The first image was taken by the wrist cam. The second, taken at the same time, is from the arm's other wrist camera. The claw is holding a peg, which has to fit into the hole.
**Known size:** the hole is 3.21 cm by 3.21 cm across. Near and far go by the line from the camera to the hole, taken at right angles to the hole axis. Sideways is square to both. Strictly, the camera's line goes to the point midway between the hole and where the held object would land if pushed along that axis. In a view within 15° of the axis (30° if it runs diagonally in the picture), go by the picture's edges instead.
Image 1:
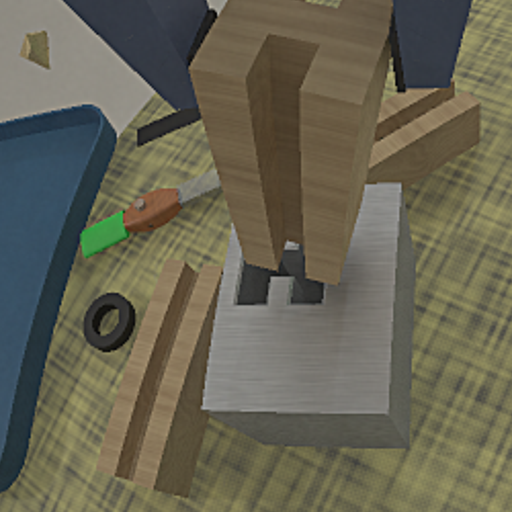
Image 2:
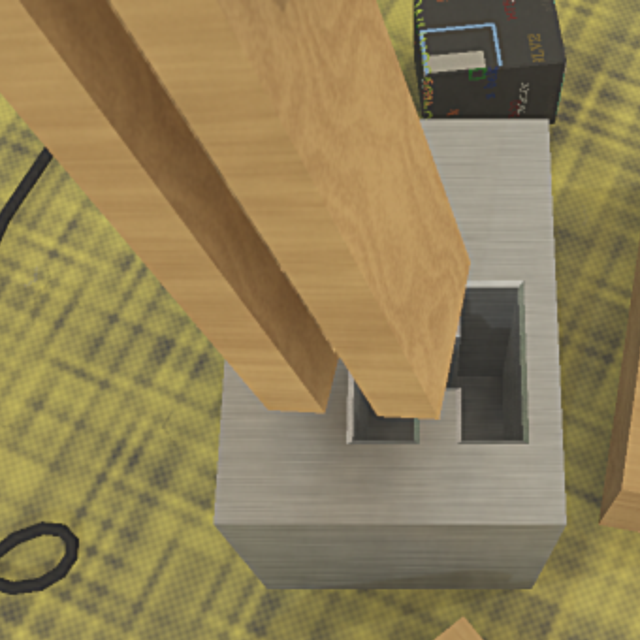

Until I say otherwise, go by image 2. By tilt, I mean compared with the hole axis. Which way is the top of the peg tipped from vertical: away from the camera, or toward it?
away

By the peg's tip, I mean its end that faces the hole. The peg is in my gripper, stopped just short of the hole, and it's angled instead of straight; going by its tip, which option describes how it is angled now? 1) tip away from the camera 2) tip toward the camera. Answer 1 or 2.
2

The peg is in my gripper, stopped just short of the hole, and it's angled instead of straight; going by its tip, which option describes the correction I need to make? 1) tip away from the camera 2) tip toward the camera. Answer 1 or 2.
1

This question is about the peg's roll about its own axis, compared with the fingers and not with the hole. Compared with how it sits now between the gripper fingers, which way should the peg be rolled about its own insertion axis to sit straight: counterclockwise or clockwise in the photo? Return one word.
counterclockwise

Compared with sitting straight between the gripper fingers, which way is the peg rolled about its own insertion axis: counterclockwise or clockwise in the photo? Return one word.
clockwise

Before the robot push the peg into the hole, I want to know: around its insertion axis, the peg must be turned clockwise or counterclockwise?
Counterclockwise

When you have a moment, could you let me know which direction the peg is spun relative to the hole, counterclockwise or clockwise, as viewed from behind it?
Clockwise

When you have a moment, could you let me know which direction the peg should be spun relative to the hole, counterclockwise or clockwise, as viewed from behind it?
Counterclockwise

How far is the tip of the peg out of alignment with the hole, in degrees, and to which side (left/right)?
14 degrees, right

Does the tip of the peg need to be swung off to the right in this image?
No.

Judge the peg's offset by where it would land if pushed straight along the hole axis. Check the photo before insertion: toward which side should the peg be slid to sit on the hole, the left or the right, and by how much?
The right, 12.1 mm

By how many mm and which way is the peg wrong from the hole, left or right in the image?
12.1 mm left

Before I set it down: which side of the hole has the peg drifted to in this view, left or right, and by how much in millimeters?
Left, 12.1 millimeters

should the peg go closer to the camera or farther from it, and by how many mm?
farther from the camera, 1.8 mm

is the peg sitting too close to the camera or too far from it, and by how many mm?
too close to the camera, 1.8 mm
